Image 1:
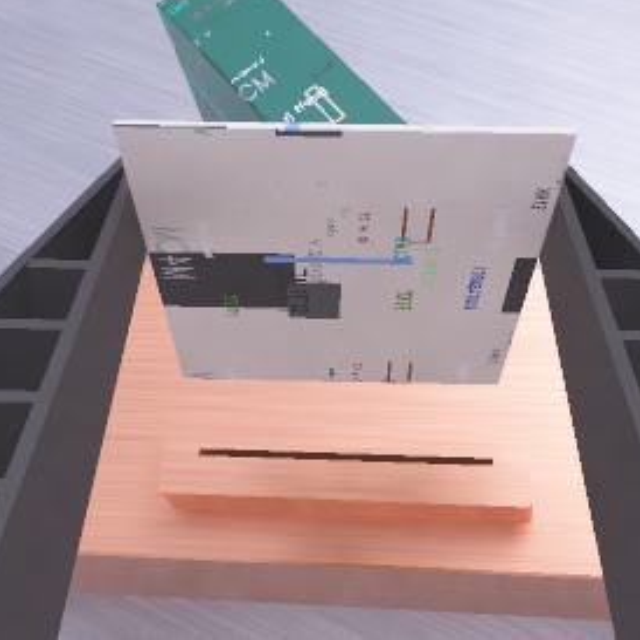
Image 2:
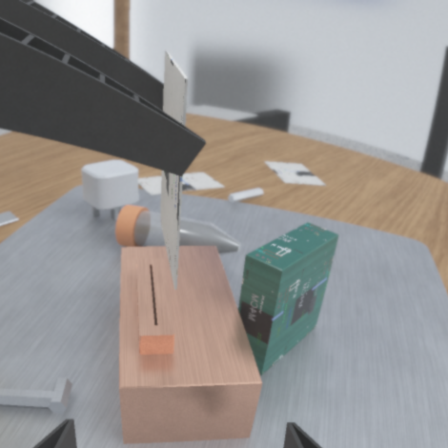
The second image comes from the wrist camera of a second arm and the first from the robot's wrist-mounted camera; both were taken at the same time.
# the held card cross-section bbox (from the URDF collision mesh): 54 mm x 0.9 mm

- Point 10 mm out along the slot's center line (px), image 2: (153, 274)
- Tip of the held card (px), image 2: (167, 252)
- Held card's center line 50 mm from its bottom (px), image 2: (171, 149)
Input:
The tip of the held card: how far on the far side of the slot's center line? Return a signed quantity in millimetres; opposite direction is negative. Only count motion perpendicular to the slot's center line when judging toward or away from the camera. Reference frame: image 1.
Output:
5
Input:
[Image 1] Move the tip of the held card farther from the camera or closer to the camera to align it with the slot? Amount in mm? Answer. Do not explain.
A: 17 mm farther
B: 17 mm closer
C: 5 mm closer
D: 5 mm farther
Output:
C
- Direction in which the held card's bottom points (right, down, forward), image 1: [0.01, 0.58, 0.81]
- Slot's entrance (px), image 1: (343, 456)
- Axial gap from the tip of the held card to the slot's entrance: 22 mm
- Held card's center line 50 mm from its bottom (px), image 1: (342, 257)
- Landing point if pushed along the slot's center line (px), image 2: (166, 293)
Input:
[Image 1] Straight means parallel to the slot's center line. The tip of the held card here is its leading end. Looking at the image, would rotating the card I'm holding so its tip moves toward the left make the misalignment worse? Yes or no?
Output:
Yes
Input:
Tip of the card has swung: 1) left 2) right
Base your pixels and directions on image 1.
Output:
1
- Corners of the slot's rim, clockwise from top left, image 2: (149, 265), (152, 265), (157, 324), (154, 324)
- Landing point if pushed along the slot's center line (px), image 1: (355, 422)
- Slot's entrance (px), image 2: (153, 291)
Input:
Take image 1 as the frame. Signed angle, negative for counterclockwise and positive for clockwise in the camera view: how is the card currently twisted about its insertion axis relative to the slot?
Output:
-3°
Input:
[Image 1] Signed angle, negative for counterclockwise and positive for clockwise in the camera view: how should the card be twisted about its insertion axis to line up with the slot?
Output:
3°
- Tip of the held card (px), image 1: (340, 379)
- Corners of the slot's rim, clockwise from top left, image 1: (204, 448), (487, 458), (487, 465), (203, 455)
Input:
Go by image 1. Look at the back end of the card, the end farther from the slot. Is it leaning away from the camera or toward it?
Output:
Toward it
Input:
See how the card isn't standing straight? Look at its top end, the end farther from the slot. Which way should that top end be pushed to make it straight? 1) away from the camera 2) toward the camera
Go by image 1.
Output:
1
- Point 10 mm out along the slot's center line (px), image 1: (336, 439)
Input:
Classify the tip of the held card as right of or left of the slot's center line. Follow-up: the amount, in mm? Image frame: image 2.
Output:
Right, 6 mm
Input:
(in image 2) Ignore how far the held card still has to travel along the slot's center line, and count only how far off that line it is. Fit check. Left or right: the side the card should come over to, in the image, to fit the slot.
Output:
Left
